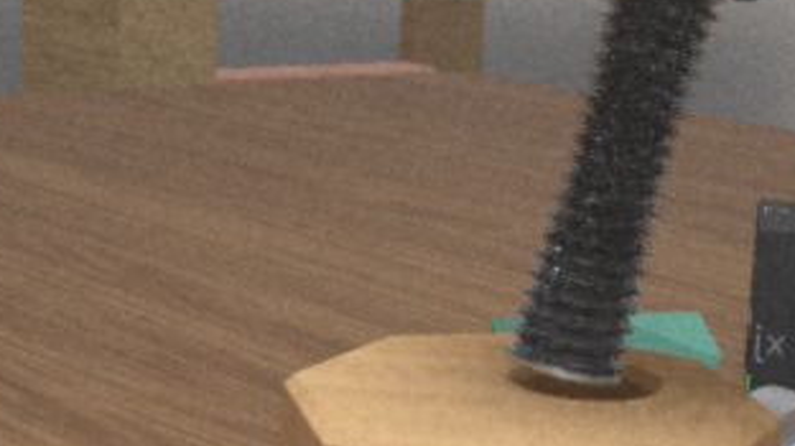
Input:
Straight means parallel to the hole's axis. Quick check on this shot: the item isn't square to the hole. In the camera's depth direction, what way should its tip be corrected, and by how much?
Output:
Away from the camera, 8°

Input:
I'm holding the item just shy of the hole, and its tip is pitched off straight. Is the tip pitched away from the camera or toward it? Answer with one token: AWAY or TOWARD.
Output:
TOWARD

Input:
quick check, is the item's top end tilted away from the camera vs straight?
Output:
yes

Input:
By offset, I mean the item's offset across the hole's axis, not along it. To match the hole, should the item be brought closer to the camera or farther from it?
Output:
Farther

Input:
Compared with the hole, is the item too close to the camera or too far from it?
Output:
Too close

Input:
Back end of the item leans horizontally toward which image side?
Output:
Right

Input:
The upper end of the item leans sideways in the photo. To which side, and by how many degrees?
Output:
Right, 11°

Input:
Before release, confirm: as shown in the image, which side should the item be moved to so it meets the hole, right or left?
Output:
Right
